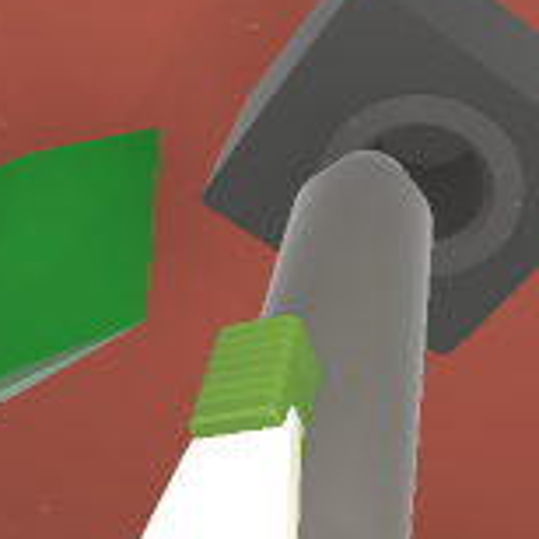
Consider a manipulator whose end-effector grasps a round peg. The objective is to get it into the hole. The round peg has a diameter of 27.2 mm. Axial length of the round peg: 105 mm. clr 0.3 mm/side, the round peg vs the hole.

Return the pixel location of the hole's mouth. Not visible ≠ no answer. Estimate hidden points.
[420, 191]
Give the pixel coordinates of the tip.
[369, 184]
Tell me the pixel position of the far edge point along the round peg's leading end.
[364, 217]
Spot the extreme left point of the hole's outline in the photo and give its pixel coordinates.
[355, 182]
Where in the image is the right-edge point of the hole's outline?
[484, 200]
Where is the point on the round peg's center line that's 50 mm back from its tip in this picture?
[343, 328]
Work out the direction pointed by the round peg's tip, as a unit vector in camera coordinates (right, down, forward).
[0.08, -0.62, 0.78]
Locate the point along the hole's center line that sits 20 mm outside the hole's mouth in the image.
[415, 239]
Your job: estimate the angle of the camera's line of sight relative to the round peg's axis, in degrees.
29°
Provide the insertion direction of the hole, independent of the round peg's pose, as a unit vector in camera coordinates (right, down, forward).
[0.09, -0.62, 0.78]
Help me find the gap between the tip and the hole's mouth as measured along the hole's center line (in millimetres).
7 mm
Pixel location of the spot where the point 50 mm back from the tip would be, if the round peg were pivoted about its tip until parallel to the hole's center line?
[342, 326]
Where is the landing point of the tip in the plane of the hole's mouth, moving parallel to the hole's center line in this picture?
[371, 169]
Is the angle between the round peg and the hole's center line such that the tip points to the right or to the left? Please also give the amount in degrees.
0°
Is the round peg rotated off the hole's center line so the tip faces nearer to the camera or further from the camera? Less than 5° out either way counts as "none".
none
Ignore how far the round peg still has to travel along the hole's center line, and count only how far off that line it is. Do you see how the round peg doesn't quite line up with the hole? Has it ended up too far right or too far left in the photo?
It's ended up too far left.
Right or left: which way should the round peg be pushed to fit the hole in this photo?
It should be pushed to the right.
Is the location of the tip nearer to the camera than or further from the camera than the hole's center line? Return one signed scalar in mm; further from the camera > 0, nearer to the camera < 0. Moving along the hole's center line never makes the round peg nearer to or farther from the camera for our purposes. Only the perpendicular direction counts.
-3
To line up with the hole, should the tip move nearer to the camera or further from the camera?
Further
